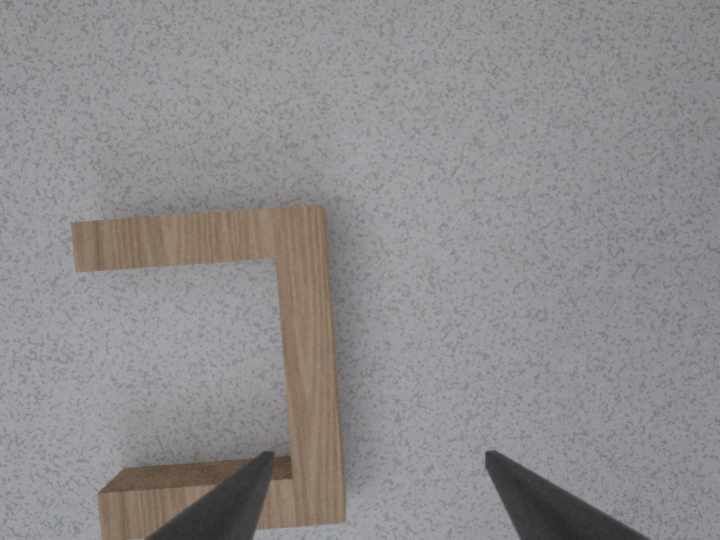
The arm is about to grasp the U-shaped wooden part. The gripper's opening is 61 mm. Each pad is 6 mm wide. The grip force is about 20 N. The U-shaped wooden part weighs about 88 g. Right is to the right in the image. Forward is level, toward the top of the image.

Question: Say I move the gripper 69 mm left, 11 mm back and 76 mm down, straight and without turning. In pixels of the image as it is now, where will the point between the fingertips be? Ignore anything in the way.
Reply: (219, 408)

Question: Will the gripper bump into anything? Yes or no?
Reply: Yes

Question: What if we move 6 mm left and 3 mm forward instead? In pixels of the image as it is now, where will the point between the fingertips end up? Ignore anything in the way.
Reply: (358, 450)

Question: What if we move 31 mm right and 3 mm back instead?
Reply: (488, 468)
